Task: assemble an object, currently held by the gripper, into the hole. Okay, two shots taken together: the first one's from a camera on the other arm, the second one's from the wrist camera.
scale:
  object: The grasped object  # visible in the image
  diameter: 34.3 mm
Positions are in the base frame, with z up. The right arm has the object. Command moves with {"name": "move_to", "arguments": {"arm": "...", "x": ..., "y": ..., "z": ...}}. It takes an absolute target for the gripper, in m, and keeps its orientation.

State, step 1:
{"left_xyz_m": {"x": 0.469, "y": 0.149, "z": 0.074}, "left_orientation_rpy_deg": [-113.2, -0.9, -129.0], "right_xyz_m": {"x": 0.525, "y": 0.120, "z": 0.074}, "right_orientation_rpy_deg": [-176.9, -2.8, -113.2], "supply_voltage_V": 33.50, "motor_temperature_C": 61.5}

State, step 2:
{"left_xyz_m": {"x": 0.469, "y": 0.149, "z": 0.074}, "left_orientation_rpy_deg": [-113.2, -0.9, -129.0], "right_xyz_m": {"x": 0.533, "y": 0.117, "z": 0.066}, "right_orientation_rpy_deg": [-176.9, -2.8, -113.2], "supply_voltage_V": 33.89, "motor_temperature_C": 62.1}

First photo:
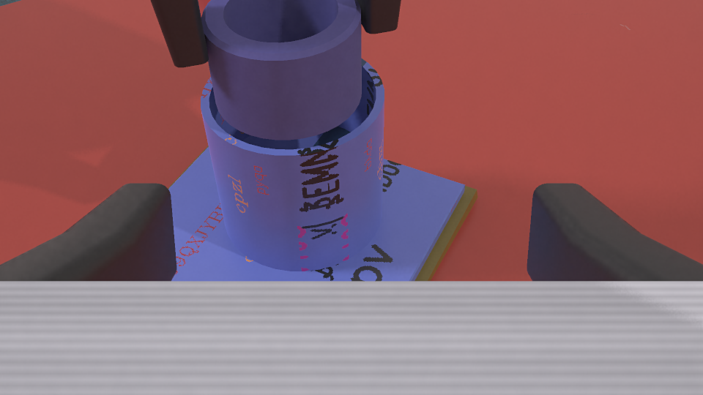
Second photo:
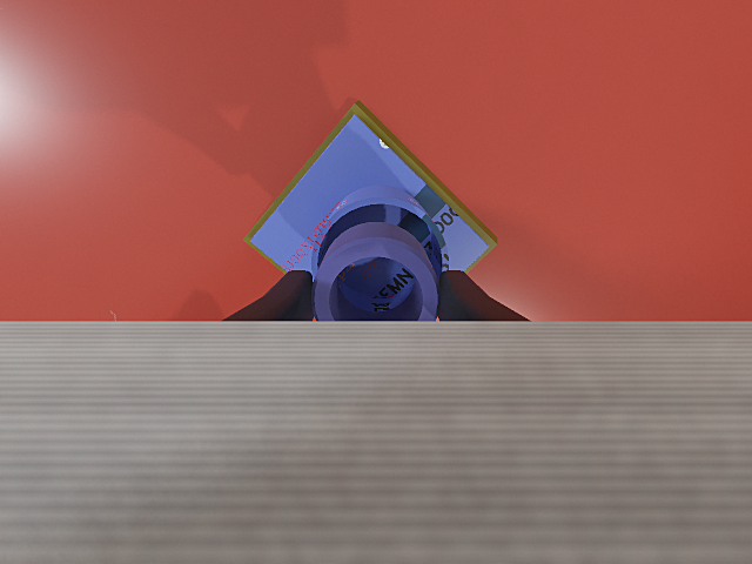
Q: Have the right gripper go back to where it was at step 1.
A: {"name": "move_to", "arguments": {"arm": "right", "x": 0.525, "y": 0.120, "z": 0.074}}

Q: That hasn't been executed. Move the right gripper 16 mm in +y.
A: {"name": "move_to", "arguments": {"arm": "right", "x": 0.533, "y": 0.133, "z": 0.066}}
